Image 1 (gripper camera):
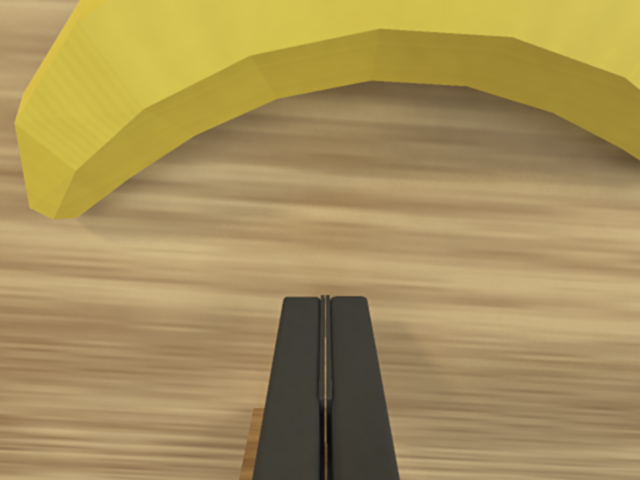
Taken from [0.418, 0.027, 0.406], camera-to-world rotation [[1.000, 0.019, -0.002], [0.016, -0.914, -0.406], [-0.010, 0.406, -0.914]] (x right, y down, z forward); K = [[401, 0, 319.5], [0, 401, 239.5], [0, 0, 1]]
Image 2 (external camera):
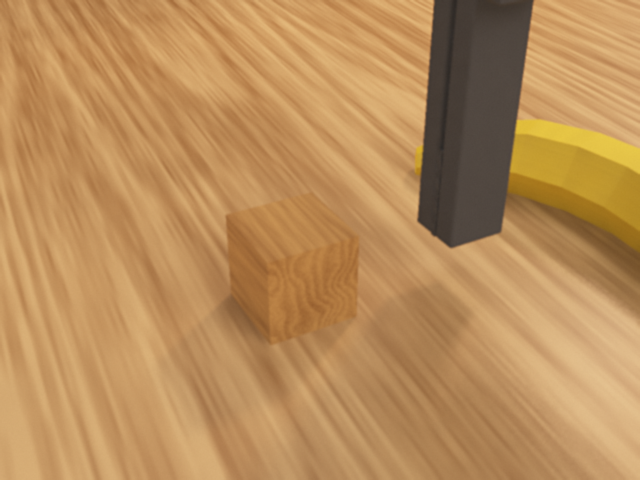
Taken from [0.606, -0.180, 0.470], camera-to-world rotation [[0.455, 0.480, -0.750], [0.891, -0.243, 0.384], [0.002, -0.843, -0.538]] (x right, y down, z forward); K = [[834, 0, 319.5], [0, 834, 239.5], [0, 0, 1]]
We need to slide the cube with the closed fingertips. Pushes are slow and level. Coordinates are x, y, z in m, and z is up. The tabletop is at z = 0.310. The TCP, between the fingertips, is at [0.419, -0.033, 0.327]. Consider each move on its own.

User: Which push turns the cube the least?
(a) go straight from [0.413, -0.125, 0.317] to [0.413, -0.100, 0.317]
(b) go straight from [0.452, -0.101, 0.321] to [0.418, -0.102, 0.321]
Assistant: (a)
